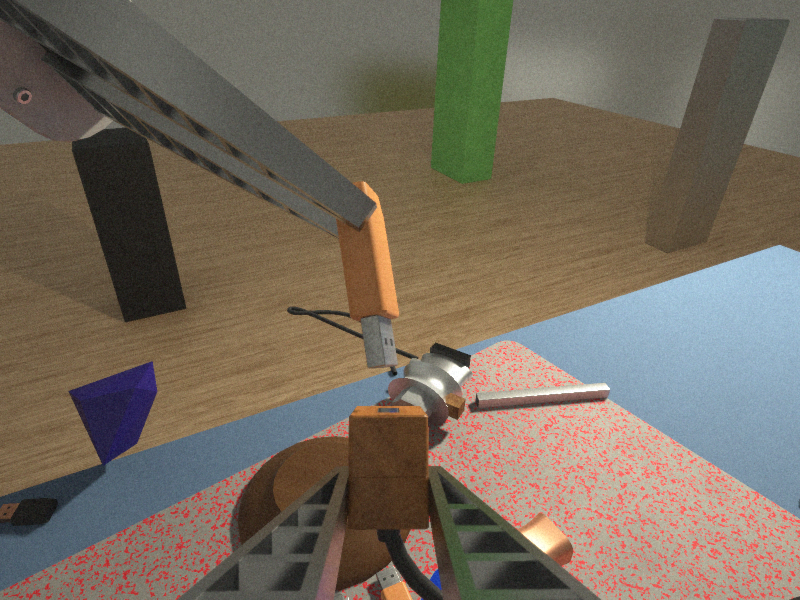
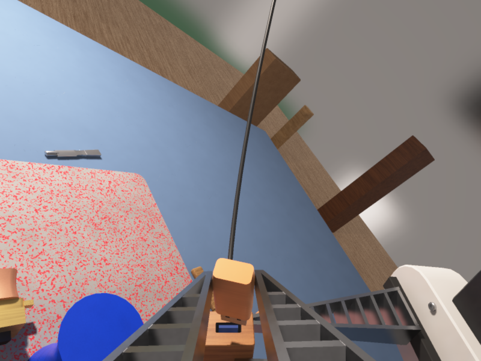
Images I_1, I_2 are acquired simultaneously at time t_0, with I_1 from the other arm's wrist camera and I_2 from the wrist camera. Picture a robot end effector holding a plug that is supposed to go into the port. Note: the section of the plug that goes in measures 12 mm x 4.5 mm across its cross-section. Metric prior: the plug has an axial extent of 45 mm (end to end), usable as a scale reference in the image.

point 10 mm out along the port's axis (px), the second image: [228, 316]

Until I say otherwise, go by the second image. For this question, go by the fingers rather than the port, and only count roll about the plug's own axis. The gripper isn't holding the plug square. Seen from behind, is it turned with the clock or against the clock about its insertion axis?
It's turned with the clock.
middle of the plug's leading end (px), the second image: [234, 318]

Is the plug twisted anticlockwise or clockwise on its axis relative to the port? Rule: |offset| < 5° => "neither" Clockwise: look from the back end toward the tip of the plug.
clockwise

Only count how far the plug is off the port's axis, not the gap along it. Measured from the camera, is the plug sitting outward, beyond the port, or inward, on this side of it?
Inward

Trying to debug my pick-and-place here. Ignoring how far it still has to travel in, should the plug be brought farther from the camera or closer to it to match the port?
Farther
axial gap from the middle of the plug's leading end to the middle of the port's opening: 10 mm
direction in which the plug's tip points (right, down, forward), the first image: [0.16, 0.97, -0.16]
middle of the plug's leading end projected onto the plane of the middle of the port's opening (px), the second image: [233, 329]
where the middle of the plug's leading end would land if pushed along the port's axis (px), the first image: [383, 411]

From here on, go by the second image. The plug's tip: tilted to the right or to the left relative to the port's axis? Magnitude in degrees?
right, 2.0°

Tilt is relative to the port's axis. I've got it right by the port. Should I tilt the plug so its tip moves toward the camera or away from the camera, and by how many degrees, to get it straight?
Tip toward the camera, 9.0°

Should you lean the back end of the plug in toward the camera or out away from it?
away
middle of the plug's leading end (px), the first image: [383, 366]
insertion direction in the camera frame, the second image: [-0.04, 0.81, 0.59]
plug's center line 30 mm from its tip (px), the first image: [365, 248]
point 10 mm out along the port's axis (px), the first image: [388, 368]
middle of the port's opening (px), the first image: [388, 410]
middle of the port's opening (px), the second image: [228, 327]
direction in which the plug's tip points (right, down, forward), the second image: [0.00, 0.71, 0.71]

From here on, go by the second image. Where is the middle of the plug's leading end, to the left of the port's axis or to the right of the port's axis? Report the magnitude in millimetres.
right, 3 mm
